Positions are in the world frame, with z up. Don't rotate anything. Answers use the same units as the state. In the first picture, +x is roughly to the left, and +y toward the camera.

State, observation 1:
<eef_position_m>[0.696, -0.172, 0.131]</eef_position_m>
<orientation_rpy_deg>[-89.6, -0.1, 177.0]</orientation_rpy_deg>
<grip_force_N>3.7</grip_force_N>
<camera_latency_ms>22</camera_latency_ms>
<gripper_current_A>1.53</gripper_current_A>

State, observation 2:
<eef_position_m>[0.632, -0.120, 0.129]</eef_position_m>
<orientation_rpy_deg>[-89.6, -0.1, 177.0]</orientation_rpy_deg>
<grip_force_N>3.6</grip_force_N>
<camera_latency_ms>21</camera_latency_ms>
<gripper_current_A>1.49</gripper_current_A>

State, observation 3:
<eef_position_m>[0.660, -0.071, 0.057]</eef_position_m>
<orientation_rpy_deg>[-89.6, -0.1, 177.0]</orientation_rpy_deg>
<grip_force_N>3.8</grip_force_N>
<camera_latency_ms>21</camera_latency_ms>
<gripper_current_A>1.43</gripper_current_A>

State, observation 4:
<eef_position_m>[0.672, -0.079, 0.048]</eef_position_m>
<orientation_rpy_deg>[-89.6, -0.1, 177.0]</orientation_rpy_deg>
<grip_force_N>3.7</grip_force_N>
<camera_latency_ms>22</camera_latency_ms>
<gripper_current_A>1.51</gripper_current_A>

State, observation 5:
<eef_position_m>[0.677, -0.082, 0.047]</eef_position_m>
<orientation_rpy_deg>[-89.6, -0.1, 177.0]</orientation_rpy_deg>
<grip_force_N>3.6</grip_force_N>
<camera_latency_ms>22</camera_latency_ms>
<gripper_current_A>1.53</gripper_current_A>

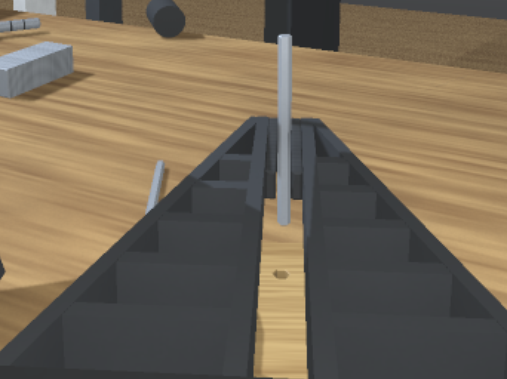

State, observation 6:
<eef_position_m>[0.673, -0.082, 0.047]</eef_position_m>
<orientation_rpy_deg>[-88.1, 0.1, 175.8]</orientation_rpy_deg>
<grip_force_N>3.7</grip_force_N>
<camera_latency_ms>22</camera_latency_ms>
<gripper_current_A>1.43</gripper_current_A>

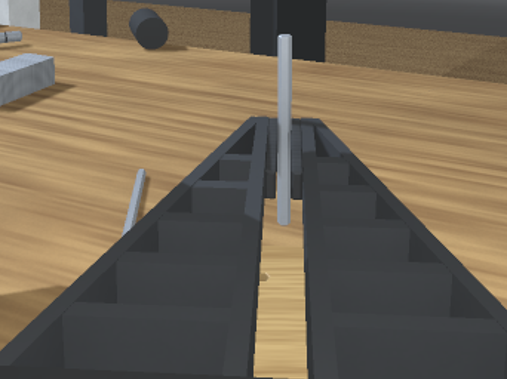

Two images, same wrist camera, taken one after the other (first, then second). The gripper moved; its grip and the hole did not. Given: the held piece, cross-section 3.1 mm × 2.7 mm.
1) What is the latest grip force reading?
3.7 N

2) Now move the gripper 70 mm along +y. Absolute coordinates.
[0.673, -0.012, 0.047]
